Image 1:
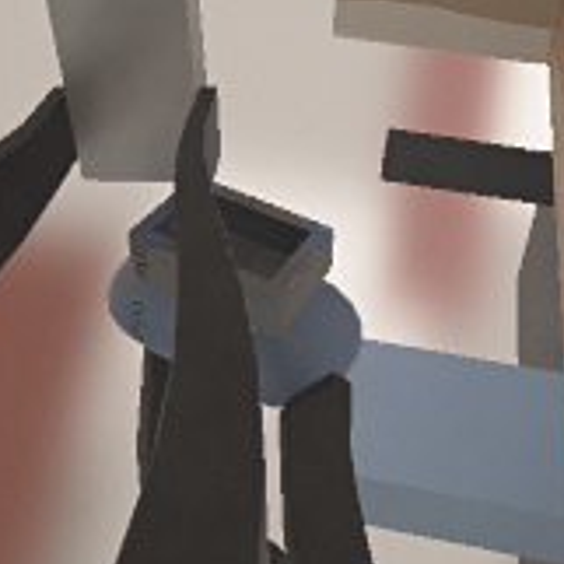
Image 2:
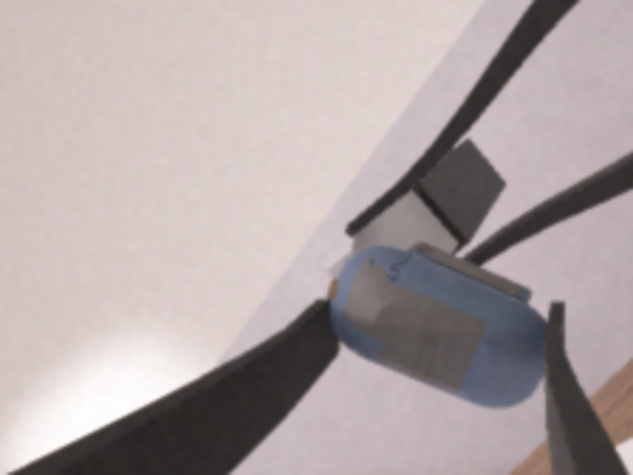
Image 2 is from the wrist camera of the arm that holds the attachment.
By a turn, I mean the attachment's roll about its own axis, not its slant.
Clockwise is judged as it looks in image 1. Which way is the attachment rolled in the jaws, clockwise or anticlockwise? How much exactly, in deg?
anticlockwise, 24°

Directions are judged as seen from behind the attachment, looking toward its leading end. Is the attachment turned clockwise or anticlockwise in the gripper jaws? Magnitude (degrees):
clockwise, 24°

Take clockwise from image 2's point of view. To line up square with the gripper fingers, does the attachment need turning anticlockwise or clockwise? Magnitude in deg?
anticlockwise, 24°

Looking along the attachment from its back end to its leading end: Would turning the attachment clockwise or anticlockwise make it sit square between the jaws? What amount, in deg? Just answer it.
anticlockwise, 24°

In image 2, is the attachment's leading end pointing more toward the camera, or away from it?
away
